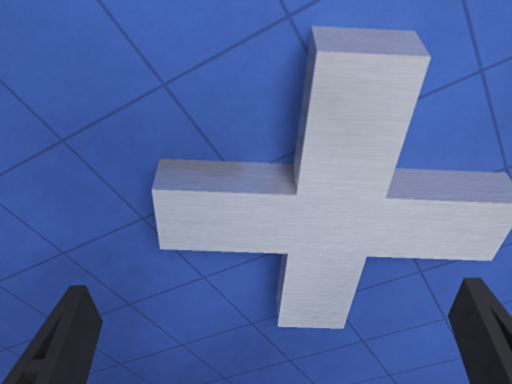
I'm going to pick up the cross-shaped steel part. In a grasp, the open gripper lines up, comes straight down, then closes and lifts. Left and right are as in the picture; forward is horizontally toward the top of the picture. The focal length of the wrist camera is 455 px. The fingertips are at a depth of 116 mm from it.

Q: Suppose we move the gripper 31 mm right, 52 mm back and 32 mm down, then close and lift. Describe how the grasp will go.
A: The fingers miss it, and close on air.

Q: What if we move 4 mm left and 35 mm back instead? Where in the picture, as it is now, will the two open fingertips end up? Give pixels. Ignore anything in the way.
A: (108, 369) and (408, 365)

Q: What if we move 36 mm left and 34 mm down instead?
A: (10, 211) and (303, 204)
